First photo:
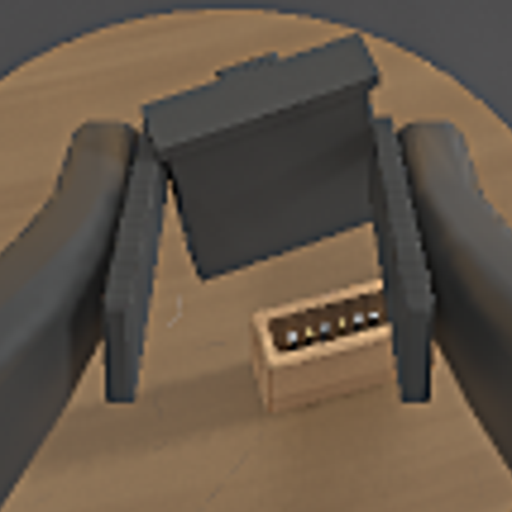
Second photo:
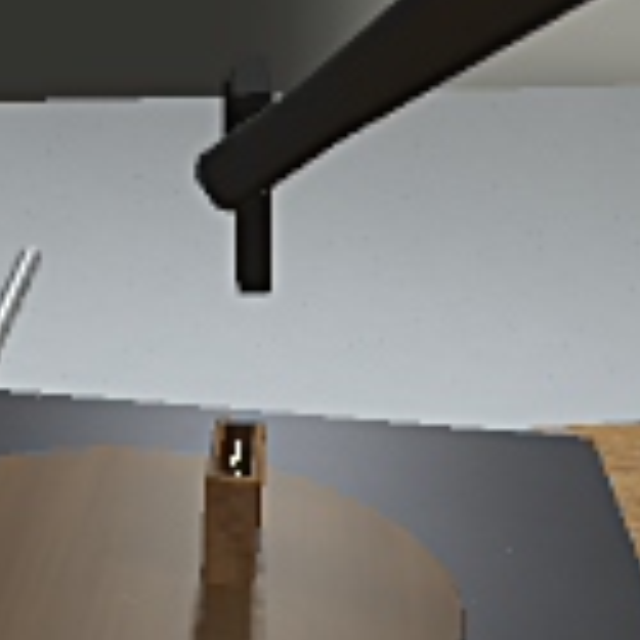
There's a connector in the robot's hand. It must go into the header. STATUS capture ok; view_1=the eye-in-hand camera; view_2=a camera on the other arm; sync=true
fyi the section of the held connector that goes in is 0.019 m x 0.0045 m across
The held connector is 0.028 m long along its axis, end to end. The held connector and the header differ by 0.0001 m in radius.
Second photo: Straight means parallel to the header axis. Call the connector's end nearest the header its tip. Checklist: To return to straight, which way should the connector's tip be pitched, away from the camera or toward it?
The tip should be pitched 3.7° toward the camera.

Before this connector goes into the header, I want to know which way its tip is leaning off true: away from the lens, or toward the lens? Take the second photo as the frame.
Away from the lens

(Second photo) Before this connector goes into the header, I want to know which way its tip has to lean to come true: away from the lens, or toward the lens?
Toward the lens

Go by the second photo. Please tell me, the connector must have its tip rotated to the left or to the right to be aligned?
To the left.

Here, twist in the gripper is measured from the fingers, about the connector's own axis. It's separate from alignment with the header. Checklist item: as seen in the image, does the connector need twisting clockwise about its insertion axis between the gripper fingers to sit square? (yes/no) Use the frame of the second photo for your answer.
Yes

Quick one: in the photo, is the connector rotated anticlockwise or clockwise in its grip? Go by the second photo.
It's rotated anticlockwise in its grip.

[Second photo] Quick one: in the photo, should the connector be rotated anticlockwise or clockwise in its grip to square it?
It should be rotated clockwise in its grip.

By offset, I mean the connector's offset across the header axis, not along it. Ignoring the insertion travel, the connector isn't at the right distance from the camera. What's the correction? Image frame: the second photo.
Move it farther from the camera.

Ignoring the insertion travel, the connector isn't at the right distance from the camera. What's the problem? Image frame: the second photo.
It's too close to the camera.

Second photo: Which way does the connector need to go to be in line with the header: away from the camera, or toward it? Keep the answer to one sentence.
It needs to go away from the camera.

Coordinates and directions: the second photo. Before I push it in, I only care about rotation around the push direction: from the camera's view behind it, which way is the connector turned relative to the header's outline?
Counterclockwise
